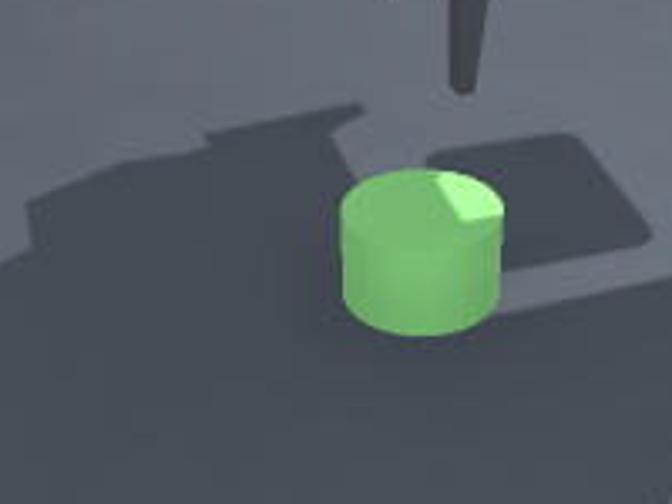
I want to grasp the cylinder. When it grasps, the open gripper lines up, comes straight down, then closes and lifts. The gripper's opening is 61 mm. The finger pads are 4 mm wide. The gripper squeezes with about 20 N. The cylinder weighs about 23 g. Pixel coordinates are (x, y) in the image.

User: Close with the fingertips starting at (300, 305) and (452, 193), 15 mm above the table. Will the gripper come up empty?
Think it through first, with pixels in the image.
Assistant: Way in: clear.
The fingers overlap it by 8 mm from their tips.
Width at the pads: 36 mm
Once gripped, the pads press on it about 15° from head-on.
Weight: about 23 g
Center of mass: (421, 250), 6 mm horizontally from the middle of where it's gripped
The pads can hold that.
Answer: No.
